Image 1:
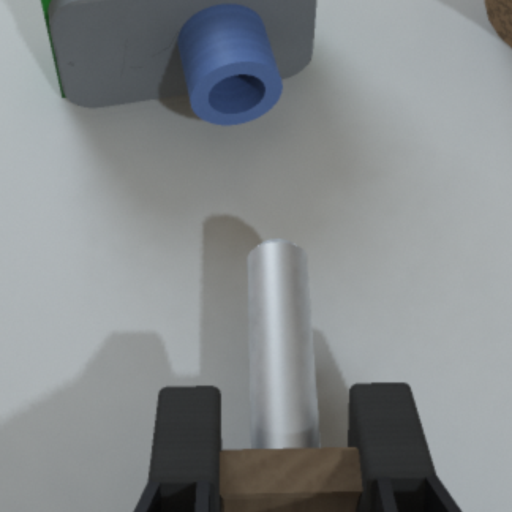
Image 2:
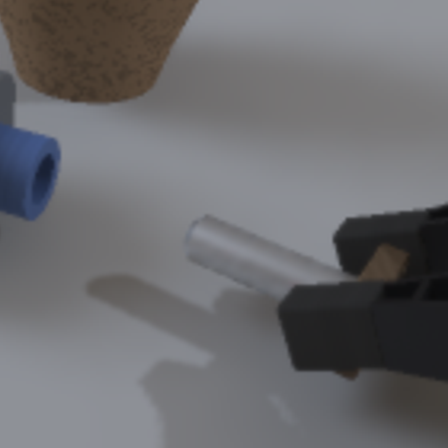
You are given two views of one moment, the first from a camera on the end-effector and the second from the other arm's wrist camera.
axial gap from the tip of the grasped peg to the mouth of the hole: 33.1 mm
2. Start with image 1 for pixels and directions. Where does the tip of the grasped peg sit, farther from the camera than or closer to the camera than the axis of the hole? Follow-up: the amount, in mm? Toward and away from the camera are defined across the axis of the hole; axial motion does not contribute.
2.8 mm farther
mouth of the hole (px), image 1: x=236, y=94
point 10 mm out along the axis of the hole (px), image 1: x=247, y=134
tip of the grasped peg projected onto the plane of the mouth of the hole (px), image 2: x=42, y=190
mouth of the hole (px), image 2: x=42, y=179
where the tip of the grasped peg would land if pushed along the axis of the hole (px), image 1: x=238, y=103
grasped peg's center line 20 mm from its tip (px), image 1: x=282, y=362
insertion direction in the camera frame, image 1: [-0.21, -0.70, 0.68]
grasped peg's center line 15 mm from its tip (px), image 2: x=257, y=262
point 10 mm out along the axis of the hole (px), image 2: x=87, y=192
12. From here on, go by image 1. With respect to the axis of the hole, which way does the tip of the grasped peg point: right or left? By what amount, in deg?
11° right
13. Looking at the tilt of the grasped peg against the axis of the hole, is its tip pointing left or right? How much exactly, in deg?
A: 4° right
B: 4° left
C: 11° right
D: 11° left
C
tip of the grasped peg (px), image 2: x=191, y=234
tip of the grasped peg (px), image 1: x=276, y=249
